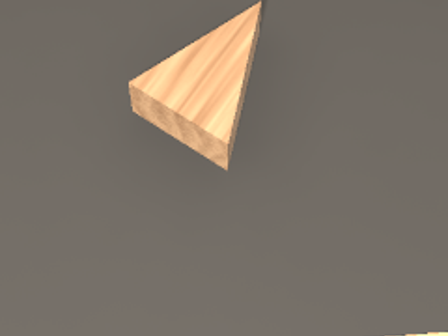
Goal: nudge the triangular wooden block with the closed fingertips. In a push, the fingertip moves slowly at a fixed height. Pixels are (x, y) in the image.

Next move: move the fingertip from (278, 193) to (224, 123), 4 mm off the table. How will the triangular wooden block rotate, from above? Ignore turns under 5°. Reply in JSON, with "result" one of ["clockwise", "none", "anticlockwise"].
{"result": "clockwise"}
